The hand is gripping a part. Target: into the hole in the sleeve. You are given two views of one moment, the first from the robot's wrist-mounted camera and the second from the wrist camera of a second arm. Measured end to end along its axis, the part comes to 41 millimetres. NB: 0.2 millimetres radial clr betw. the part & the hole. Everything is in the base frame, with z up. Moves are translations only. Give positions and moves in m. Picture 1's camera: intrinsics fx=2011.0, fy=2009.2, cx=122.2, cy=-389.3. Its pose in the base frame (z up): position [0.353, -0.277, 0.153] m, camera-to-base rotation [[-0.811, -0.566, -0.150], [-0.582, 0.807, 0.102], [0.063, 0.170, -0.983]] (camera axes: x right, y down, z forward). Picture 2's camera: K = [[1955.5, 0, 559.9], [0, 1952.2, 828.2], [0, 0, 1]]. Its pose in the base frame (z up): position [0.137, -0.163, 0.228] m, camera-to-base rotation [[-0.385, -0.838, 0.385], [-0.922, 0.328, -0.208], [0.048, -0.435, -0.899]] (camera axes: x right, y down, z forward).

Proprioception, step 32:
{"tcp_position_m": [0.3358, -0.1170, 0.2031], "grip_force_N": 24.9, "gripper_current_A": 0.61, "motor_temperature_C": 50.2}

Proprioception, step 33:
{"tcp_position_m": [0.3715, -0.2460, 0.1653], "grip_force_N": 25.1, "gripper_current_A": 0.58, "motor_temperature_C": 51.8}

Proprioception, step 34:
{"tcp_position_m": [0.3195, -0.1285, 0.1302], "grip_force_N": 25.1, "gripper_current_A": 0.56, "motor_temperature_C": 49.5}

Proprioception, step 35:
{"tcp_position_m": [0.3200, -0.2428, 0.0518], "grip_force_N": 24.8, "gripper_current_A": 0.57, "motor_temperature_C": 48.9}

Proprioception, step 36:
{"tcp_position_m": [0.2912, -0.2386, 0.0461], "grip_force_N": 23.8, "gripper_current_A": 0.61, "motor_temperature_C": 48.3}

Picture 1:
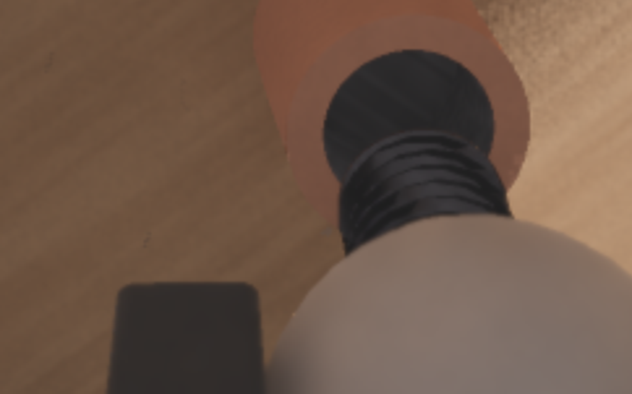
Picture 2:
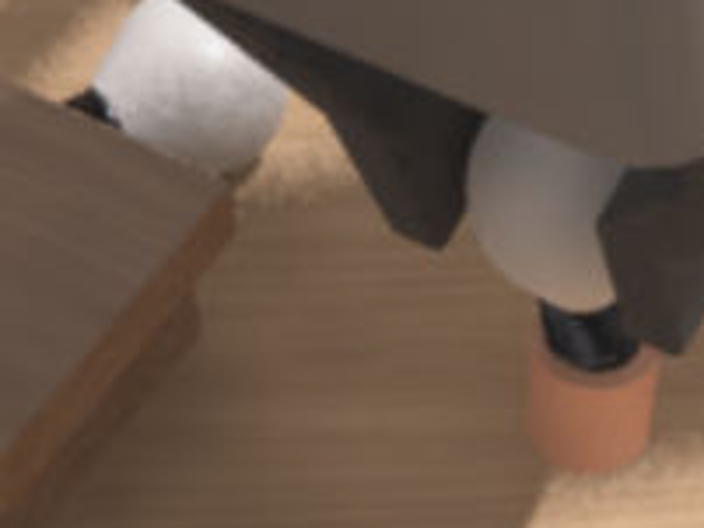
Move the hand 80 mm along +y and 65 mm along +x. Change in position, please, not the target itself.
[0.0650, 0.0800, 0.0000]
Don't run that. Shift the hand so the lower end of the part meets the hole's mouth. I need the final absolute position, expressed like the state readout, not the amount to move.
[0.2931, -0.2412, 0.0420]
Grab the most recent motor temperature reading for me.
48.3 C
